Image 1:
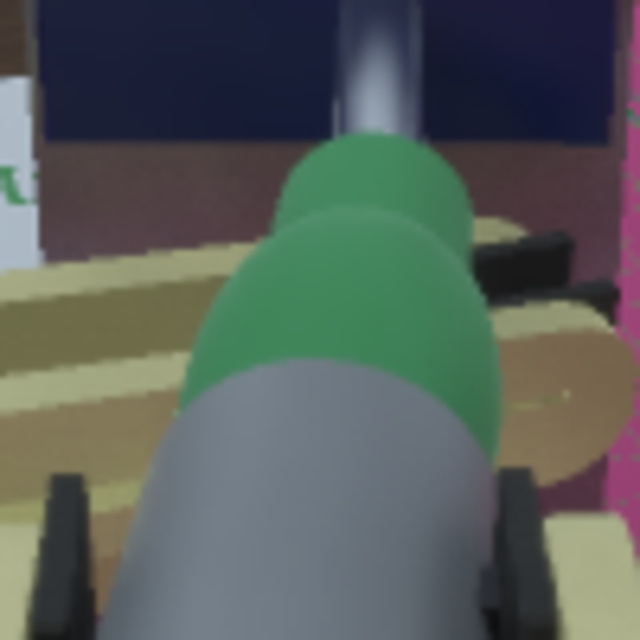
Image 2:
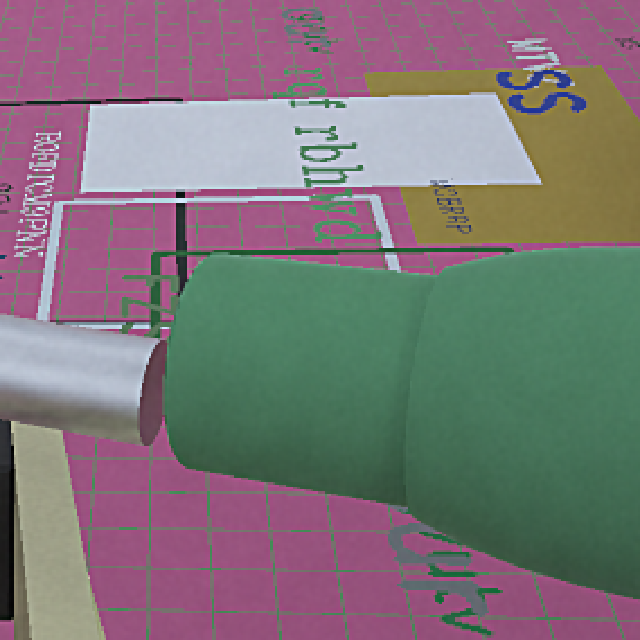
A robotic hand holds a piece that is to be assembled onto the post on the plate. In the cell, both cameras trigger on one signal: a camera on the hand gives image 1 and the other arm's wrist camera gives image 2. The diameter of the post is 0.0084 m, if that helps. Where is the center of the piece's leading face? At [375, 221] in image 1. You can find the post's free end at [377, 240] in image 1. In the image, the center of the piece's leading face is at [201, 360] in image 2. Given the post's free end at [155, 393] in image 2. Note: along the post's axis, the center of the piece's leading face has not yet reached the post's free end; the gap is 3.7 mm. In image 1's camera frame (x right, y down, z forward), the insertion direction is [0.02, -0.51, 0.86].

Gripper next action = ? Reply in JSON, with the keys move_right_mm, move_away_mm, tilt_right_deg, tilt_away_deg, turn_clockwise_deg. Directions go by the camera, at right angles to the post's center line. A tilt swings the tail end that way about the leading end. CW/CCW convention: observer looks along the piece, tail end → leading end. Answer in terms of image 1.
{"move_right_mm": 0.2, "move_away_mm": 3.8, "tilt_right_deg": 4, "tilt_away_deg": 4, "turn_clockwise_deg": 0}

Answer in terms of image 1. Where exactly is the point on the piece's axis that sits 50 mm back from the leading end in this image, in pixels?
[318, 538]

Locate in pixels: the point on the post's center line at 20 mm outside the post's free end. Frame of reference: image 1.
[376, 363]

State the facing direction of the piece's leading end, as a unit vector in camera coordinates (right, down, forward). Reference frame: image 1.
[0.09, -0.44, 0.89]

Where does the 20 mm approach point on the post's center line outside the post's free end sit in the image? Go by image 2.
[423, 439]

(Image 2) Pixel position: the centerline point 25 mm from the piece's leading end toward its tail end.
[559, 409]

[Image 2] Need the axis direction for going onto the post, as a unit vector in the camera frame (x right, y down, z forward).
[-0.91, -0.14, 0.39]

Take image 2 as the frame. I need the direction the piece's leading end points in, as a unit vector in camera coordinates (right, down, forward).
[-0.87, -0.11, 0.47]

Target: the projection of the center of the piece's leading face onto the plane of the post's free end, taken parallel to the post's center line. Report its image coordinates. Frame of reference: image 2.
[153, 352]

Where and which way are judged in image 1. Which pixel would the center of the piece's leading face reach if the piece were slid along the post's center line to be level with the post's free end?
[375, 200]

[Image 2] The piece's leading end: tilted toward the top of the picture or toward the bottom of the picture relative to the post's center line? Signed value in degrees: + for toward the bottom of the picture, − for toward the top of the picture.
1

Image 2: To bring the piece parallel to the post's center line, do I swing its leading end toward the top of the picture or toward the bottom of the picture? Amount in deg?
Up, 1 deg
